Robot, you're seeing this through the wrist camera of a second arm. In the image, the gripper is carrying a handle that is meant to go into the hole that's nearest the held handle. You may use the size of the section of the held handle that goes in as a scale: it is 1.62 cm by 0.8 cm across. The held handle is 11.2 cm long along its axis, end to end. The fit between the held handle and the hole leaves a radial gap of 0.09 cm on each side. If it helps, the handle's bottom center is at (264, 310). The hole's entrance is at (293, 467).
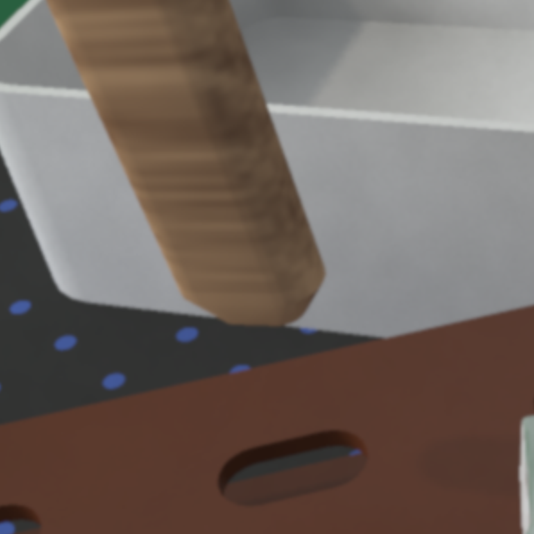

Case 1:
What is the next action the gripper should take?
Tilt the handle's back end 6° right and 3° to the near side, pivoting on its bottom. Twist it 30° counterclockwise, as seen from its back end. Move the handle 2 mm left. Then guide it straight in.
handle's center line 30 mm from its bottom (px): (158, 51)
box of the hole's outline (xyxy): [218, 430, 367, 505]
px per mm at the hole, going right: 8.6
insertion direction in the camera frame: [0.09, 0.69, 0.72]
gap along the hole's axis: 24 mm
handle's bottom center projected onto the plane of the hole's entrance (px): (306, 464)
